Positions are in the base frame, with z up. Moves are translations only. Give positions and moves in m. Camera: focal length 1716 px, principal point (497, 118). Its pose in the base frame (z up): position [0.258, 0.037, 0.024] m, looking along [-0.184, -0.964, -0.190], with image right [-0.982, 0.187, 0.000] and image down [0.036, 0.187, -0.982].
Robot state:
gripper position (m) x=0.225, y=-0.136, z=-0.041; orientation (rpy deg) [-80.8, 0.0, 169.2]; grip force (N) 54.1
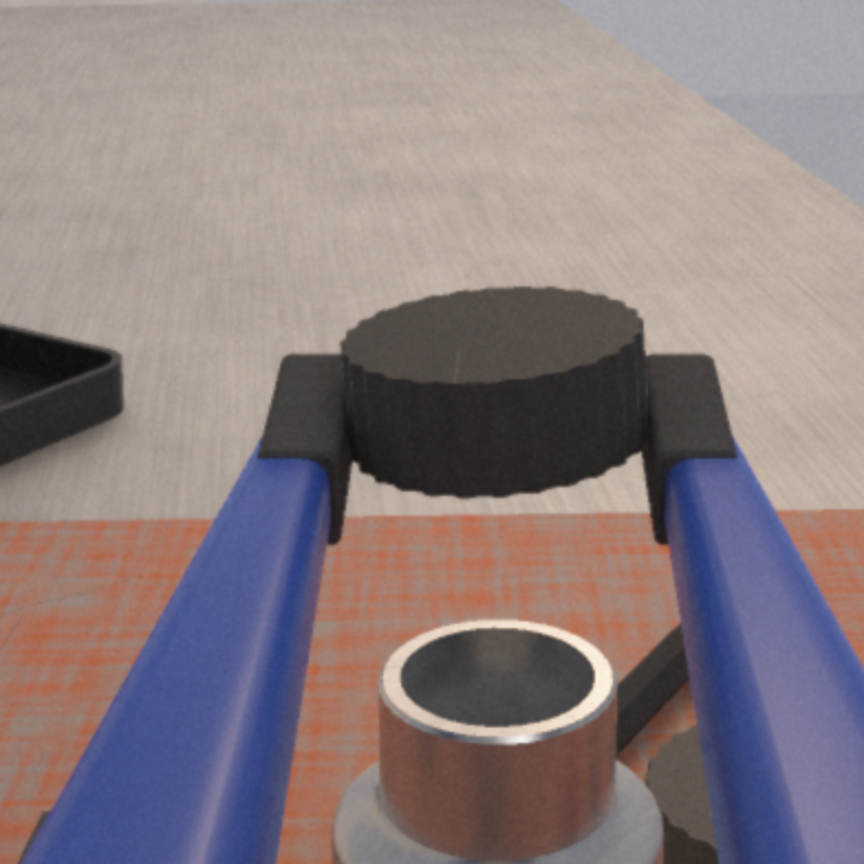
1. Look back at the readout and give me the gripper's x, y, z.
x=0.225, y=-0.136, z=-0.041
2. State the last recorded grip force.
54.1 N
